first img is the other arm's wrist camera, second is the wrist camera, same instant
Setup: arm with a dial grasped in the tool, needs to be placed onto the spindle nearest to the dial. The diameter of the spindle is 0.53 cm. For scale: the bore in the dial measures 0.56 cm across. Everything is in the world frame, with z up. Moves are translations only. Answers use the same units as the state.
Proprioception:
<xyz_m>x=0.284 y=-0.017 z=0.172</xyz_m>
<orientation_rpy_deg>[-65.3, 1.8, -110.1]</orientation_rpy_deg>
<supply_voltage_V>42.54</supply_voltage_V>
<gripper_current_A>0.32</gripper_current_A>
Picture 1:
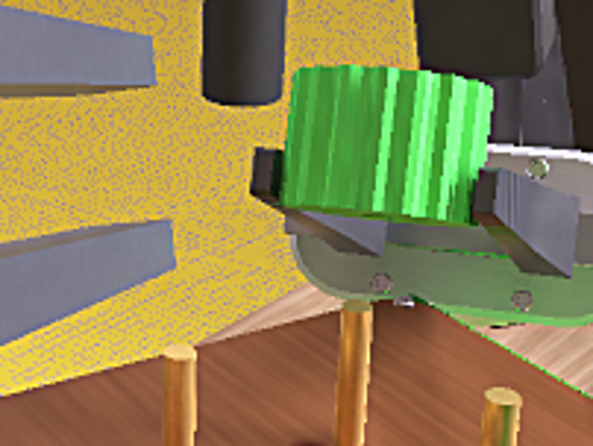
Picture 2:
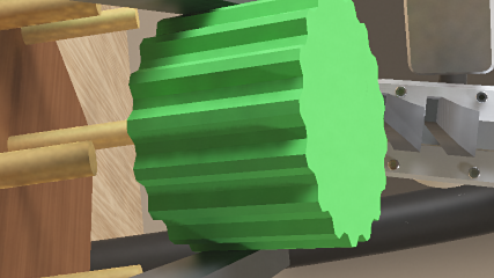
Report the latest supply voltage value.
42.54 V
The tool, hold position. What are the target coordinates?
x=0.284 y=-0.017 z=0.172
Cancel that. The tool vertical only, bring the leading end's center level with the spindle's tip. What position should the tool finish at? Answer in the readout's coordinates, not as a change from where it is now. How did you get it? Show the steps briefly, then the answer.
Now at x=0.284 y=-0.017 z=0.172
Move by x=0.000 y=0.000 z=-0.016
x: 0.284 + 0.000 = 0.284
y: -0.017 + 0.000 = -0.017
z: 0.172 - 0.016 = 0.156
Answer: x=0.284 y=-0.017 z=0.156
